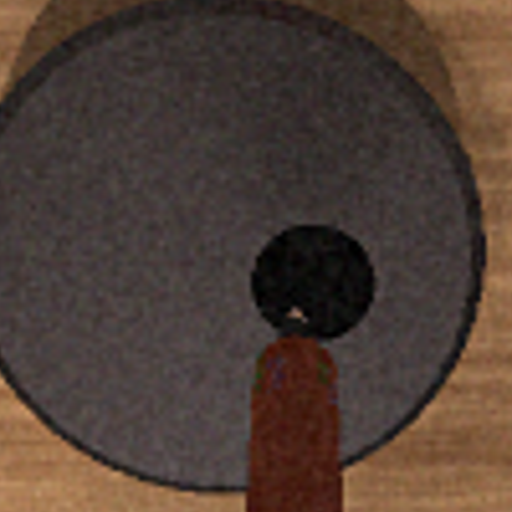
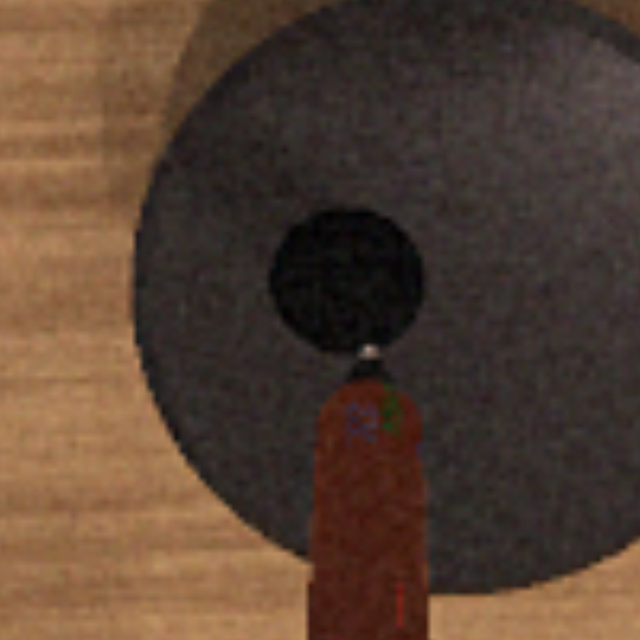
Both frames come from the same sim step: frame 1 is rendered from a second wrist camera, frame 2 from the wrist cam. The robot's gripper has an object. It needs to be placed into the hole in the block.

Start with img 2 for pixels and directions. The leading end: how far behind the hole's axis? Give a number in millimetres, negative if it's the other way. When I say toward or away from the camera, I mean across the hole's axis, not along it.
1
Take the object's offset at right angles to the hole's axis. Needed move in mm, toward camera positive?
1 mm
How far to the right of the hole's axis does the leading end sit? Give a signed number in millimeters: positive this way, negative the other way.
2
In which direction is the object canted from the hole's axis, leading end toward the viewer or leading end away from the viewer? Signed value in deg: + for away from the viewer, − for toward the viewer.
0
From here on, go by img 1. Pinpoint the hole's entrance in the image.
(313,283)
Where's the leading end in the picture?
(295,312)
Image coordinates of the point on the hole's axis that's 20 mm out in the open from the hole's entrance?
(314,355)
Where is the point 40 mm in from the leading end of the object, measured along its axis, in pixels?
(295,482)
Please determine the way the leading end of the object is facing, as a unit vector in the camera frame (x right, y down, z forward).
[-0.08, -0.43, 0.90]
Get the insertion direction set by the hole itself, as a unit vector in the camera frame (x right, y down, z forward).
[-0.08, -0.44, 0.90]
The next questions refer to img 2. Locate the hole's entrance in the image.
(347,282)
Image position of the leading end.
(369,349)
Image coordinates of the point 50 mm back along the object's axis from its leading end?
(368,631)
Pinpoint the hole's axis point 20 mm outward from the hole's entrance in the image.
(345,370)
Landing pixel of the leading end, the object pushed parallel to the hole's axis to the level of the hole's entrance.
(369,297)
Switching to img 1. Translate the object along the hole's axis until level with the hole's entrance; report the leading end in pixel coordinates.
(295,271)
